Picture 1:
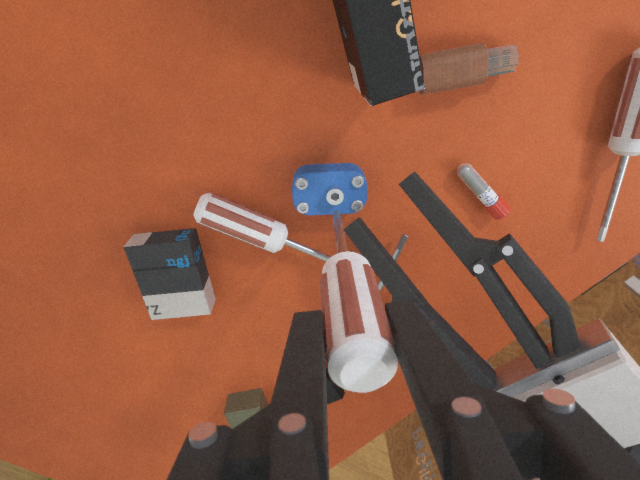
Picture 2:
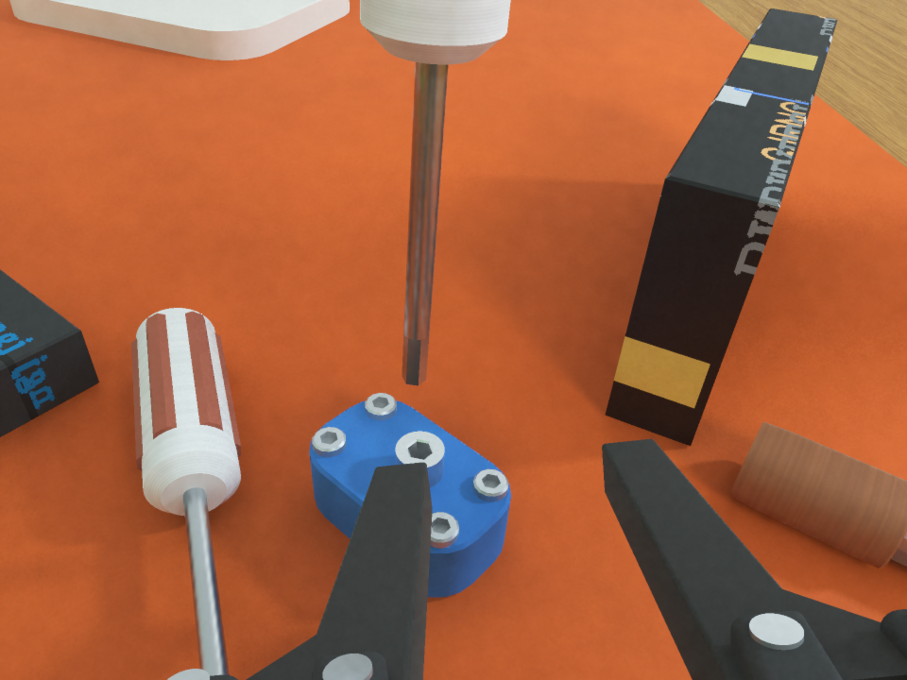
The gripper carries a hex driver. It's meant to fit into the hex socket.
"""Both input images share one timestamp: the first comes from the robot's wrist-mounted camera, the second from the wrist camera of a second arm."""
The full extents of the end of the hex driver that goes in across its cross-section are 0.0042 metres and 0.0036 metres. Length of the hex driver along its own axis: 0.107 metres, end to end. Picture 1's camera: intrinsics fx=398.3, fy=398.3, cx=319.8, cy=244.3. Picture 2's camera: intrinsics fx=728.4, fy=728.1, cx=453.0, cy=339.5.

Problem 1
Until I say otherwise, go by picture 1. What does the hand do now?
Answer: Tilt the hex driver's tail end 2° away from the camera, pivoting on its tip. Roll it 4° clockwise, as seen from its tail end. Move the hex driver 0.8 mm right and 1.3 mm towards the camera. Then slide it straight in.

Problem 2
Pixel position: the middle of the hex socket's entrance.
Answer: [335, 197]

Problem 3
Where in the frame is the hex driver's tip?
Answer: [336, 213]

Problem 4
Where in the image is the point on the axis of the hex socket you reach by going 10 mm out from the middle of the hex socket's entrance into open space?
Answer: [336, 204]

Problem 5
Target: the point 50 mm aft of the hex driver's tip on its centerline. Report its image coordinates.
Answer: [344, 263]

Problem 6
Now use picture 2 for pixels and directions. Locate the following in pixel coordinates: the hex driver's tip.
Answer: [413, 379]

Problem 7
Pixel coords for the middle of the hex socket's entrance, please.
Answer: [420, 449]

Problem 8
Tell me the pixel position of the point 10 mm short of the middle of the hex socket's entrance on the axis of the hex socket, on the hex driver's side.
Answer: [421, 411]

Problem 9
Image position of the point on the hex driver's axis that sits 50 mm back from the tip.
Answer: [430, 84]

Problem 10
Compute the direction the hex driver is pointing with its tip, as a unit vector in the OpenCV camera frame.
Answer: [-0.08, 0.79, 0.61]

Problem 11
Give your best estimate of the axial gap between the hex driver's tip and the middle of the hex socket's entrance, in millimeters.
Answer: 18.2 mm

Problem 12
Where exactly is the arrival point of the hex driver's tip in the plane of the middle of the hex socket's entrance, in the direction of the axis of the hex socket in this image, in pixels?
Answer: [412, 451]

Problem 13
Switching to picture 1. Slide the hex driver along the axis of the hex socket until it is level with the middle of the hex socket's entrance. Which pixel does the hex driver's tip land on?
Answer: [333, 199]
